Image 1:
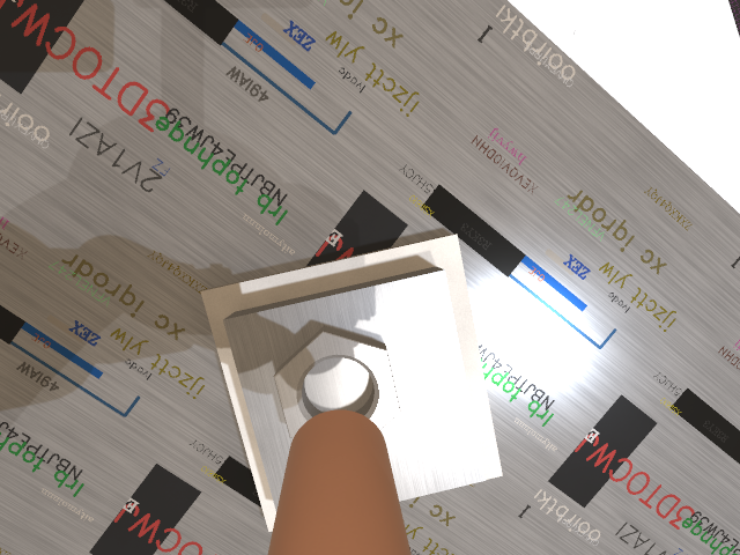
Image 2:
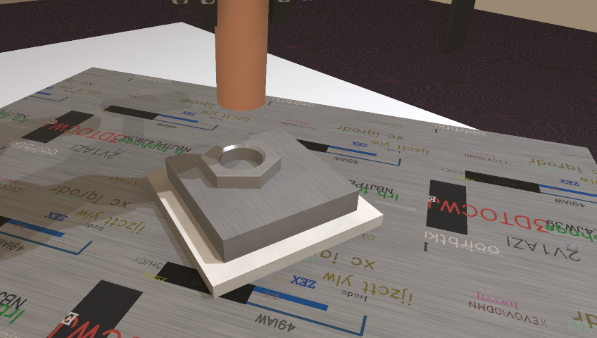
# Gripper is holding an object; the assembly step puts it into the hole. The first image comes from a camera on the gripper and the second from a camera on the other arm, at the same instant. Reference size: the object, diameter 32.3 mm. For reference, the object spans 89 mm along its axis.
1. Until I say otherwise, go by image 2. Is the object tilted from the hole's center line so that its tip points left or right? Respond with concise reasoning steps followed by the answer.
Tip at [241, 100]
50 mm back along its center line: [241, 24]
If it were straight, that would be at [238, 24]
The difference has a component of 3.1 px right
At about 1.65 px/mm, that's 3.1 / 1.65 = 1.9 mm
Its tail end leans asin(1.9 / 50) = 2° that way, so its tip points left
Final answer: left
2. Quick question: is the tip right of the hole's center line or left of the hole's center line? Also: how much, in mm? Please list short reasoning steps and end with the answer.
Tip at [241, 100], hole at [240, 156]
Gap along the axis ≈ 44.7 mm
Pushed straight in, it lands at [243, 157]
Its miss has a component of 2.5 px right
Scale that way ≈ 1.38 px/mm
Offset = 2.5 / 1.38 = 1.8 mm
Final answer: right, 1.8 mm
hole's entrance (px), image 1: [338, 394]
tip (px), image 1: [338, 455]
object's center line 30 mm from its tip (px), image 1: [339, 525]
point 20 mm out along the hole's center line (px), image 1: [336, 415]
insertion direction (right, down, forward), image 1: [-0.05, -0.12, 0.99]
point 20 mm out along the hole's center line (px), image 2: [239, 132]
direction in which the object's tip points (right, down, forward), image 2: [-0.08, 0.84, 0.53]
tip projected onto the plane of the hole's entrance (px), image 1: [341, 398]
